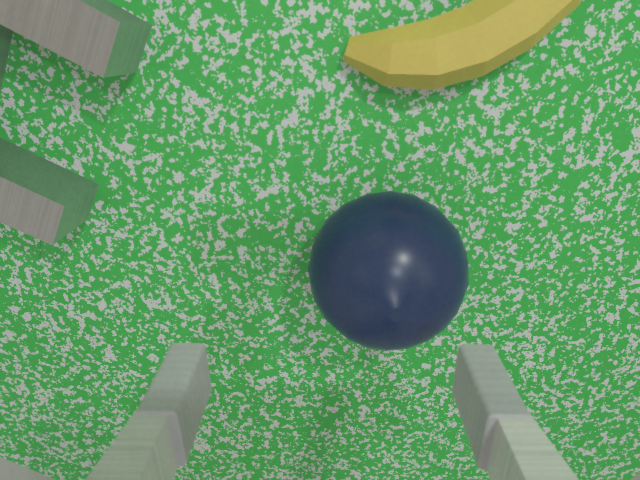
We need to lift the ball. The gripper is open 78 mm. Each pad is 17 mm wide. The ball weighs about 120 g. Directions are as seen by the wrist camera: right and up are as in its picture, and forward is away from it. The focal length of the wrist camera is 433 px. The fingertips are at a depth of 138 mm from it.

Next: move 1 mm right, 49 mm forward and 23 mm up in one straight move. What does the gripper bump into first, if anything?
The ball

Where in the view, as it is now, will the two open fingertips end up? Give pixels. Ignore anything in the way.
[240, 281] and [421, 282]

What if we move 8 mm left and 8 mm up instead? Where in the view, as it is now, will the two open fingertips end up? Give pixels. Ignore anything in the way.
[184, 341] and [429, 342]

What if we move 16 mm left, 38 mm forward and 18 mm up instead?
[193, 294] and [385, 295]
